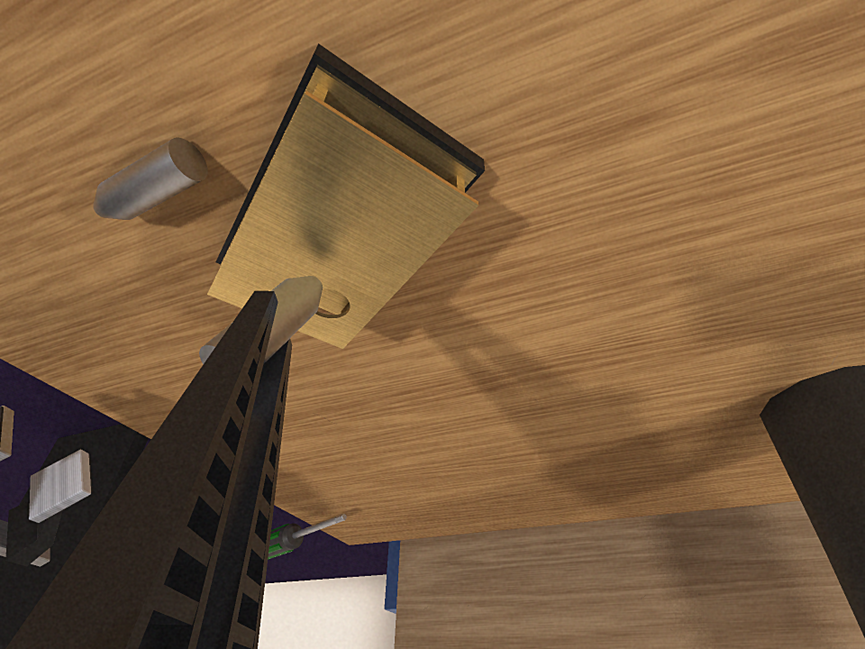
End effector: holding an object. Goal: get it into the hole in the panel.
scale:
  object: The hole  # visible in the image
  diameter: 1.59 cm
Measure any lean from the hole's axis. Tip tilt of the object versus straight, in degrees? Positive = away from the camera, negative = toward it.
+4°

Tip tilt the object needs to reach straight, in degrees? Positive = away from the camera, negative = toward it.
-4°

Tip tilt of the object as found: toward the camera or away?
As found, the tip is tilted 4° away from the camera.

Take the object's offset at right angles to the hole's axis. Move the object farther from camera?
Yes

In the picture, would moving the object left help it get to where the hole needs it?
No

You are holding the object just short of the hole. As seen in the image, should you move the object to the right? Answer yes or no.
Yes

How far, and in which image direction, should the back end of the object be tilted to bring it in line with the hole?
24° to the right
